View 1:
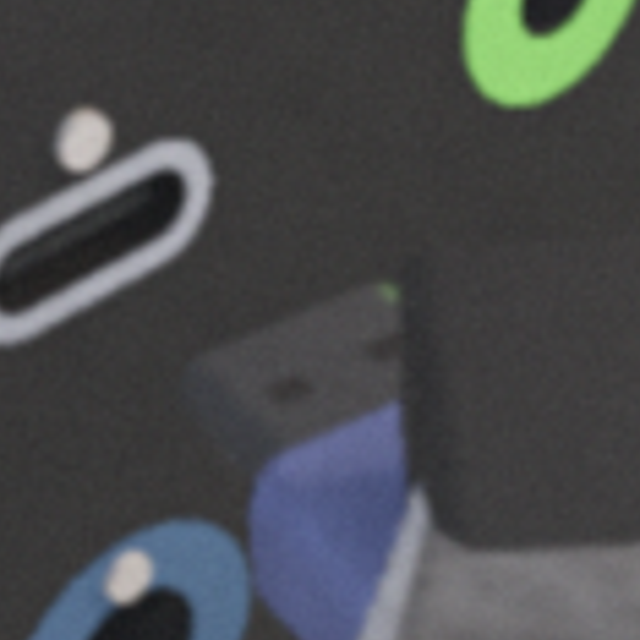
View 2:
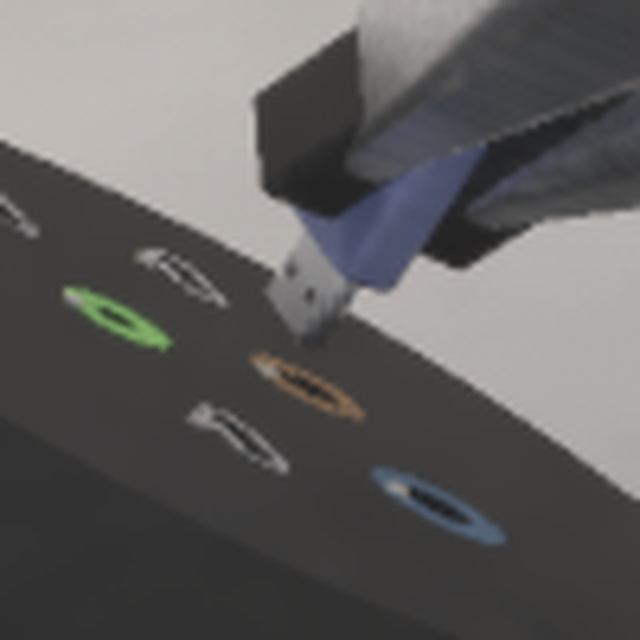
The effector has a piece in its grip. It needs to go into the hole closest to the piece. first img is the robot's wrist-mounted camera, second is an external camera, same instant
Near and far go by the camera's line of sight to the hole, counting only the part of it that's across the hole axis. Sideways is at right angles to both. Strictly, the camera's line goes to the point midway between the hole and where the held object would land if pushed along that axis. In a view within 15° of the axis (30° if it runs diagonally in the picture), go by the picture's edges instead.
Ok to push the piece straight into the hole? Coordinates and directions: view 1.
No. Swing the piece's tail end 7 deg toward the top of the picture and 6 deg away from the viewer, pivoting on its tip. Move the piece 1 mm toward the bottom of the picture and 1 mm away from the viewer. Then guide it straight in.
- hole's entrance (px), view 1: (89, 240)
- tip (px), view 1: (283, 345)
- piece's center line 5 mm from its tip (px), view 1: (370, 428)
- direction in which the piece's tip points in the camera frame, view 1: [-0.49, -0.50, 0.71]
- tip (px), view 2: (291, 322)
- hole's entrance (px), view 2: (243, 438)
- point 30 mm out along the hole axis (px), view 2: (423, 100)
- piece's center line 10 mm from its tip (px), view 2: (359, 218)
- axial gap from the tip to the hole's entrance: 10 mm
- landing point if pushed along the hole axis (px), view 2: (232, 433)
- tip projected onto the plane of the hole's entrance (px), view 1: (91, 214)
